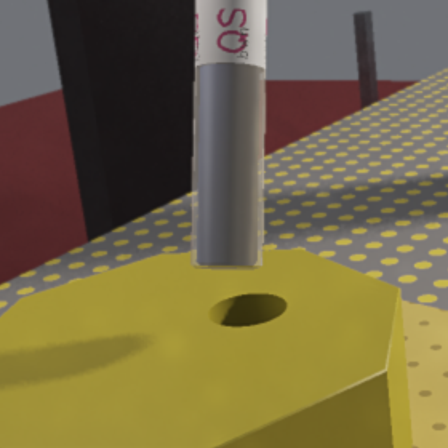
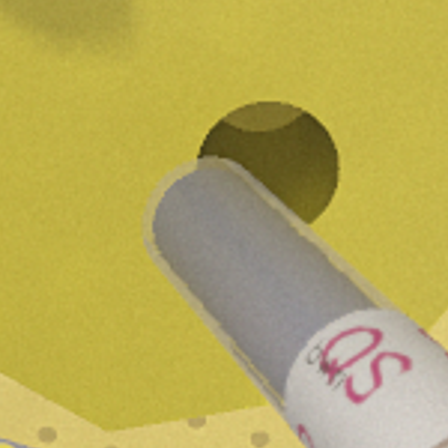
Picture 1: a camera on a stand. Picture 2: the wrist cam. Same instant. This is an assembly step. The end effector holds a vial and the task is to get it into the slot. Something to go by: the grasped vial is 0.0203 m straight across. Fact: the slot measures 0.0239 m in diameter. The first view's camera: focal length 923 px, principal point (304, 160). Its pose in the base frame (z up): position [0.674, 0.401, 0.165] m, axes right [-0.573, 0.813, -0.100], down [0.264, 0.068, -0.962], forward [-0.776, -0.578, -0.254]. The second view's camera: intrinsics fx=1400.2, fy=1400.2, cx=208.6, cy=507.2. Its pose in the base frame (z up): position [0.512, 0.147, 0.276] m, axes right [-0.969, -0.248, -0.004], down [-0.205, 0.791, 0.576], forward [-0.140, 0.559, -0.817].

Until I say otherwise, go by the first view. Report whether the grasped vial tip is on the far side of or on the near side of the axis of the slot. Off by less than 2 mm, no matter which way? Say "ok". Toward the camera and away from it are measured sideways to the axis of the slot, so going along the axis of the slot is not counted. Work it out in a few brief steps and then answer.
The first view: tip at (226, 268), slot at (247, 309)
The second view: tip at (201, 218), slot at (267, 171)
Let g be the gap along the axis, d the offset away from the first view's camera, and s the offset to the right in the first view
s ≈ -4.6 mm
In the first view it looks 12.2 mm out along the axis: 0.92 g + 0.4 d = 12.2
In the second view it looks -10.9 mm across the axis (right is positive): 0.93 d + 0.37 s = -10.9
Solving: g = 17.6 mm, d = -9.9 mm
Final answer: near side

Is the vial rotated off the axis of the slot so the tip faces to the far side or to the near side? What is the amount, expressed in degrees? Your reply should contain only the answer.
near side, 19°

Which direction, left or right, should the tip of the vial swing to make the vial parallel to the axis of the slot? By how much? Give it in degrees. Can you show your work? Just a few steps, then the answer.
Tip at (226, 268)
50 mm back along its center line: (229, 93)
If it were straight, that would be at (204, 95)
The difference has a component of 25.9 px right
At about 3.6 px/mm, that's 25.9 / 3.6 = 7.2 mm
Its tail end leans asin(7.2 / 50) = 8° that way, so its tip points left
Final answer: right, 8°

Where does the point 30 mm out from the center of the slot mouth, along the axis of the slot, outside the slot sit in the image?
(235, 214)

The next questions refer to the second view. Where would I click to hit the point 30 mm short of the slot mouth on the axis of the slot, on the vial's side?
(273, 248)

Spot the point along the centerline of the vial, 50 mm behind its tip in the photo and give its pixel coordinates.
(335, 358)

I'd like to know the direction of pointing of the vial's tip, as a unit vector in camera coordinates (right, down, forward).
[-0.35, -0.52, 0.78]

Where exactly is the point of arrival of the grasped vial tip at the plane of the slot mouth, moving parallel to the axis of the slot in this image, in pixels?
(202, 175)

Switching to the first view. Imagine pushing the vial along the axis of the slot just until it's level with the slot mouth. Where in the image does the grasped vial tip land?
(234, 325)
